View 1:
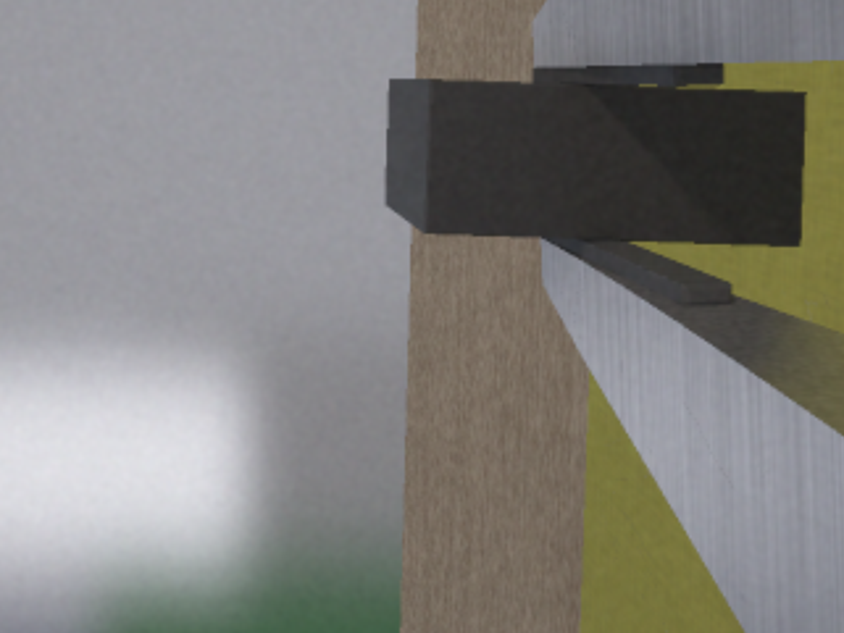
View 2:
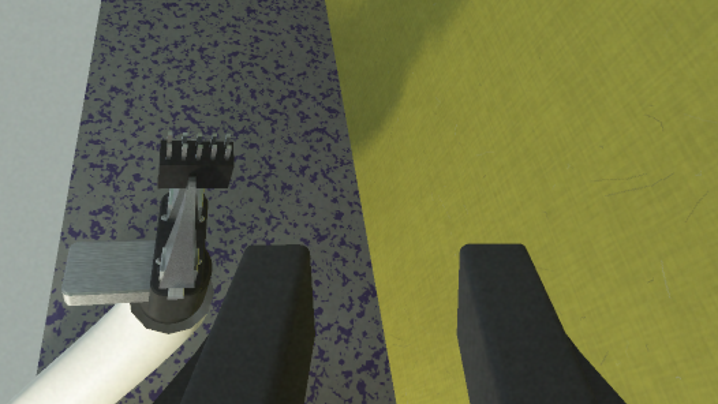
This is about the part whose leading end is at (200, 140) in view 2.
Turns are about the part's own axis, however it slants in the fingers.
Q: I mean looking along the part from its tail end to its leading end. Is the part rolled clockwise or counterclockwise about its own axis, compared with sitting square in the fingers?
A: Clockwise
